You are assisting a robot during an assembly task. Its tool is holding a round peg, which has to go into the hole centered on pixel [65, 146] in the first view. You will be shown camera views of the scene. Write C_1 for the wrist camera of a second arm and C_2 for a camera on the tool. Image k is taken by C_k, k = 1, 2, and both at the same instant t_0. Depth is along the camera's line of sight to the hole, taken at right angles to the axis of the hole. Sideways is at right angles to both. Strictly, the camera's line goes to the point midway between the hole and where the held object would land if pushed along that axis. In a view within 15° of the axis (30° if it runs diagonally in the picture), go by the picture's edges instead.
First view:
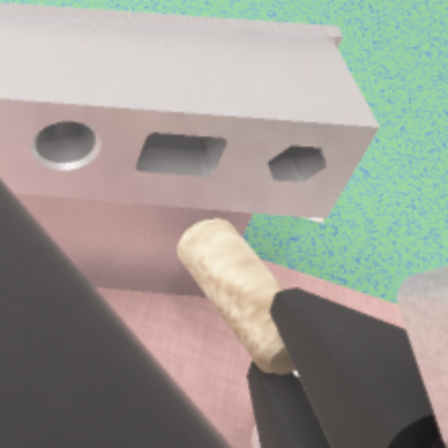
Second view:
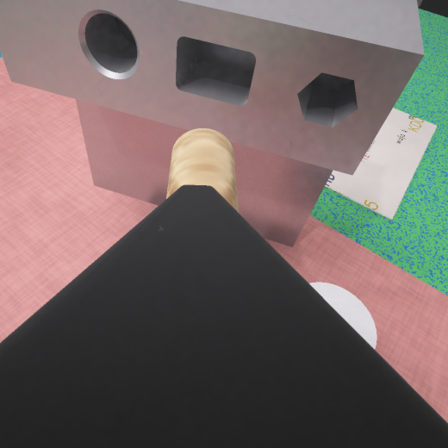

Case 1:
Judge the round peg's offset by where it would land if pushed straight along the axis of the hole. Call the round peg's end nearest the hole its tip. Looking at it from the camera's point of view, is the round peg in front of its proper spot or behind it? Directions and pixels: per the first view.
behind
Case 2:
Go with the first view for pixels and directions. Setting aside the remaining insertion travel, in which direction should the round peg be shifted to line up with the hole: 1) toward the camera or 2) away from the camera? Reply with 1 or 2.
1
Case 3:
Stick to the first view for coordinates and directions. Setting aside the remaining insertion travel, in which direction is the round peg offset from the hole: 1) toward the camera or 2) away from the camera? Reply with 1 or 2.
2
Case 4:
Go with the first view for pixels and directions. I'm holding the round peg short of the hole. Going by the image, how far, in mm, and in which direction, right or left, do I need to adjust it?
26.9 mm, left
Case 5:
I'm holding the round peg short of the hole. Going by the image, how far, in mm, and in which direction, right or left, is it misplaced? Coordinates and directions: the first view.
26.9 mm, right
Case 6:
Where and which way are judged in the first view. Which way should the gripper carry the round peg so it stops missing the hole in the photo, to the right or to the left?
It should carry it to the left.
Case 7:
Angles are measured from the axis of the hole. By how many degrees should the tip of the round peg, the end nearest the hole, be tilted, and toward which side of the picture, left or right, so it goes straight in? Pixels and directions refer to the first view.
17.5° to the right
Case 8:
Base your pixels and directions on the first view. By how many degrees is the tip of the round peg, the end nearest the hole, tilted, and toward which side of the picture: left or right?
17.5° to the left
